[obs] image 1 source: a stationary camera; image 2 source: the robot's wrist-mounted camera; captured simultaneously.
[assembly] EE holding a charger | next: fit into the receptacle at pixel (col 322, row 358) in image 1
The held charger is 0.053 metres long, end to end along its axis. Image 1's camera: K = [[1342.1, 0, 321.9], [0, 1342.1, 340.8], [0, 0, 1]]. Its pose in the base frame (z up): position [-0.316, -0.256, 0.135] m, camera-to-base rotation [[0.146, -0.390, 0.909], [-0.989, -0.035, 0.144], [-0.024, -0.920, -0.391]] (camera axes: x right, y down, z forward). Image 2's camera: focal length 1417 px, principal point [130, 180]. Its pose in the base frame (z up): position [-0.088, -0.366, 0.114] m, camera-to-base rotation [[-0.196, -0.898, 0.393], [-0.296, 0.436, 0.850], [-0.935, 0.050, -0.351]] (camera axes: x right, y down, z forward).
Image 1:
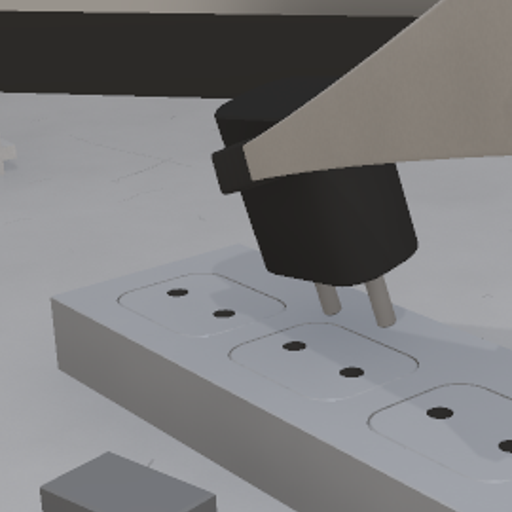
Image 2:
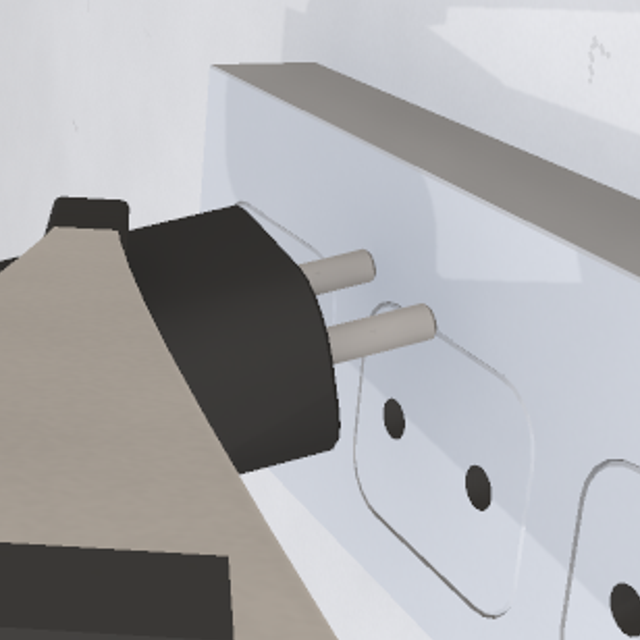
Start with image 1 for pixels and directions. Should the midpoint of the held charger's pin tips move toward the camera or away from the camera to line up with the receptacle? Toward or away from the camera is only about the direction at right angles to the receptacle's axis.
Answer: toward
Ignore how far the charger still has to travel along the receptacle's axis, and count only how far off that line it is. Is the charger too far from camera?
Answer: Yes
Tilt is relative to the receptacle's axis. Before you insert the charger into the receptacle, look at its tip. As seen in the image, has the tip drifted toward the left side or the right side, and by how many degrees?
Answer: The right side, 15 degrees
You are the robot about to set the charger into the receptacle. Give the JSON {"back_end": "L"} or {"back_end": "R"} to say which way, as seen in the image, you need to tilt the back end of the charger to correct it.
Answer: {"back_end": "R"}
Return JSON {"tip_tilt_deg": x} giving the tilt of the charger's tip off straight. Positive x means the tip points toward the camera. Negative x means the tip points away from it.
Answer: {"tip_tilt_deg": -2}
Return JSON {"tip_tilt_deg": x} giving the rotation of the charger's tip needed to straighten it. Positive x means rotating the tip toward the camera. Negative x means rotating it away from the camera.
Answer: {"tip_tilt_deg": 2}
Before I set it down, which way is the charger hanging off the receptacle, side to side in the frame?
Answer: Right
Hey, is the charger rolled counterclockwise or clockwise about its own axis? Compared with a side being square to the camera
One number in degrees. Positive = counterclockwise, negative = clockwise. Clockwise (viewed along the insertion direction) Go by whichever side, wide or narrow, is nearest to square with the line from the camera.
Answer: 35
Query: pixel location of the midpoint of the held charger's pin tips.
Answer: [359, 317]
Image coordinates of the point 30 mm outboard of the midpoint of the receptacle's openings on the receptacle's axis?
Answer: [319, 224]
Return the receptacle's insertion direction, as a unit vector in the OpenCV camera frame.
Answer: [0.02, 0.92, 0.39]
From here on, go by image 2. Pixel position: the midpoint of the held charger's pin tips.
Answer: [399, 290]
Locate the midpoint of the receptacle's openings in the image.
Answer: [434, 451]
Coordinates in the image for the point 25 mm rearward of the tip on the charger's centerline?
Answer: [206, 339]
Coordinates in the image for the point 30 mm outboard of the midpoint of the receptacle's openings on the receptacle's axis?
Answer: [209, 482]
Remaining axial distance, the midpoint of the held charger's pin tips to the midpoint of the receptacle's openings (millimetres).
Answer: 1.9 mm
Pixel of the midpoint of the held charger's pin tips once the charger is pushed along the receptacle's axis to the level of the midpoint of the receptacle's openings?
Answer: [413, 289]
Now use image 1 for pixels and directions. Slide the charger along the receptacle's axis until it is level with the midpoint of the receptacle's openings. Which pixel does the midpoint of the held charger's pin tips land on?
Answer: [359, 325]
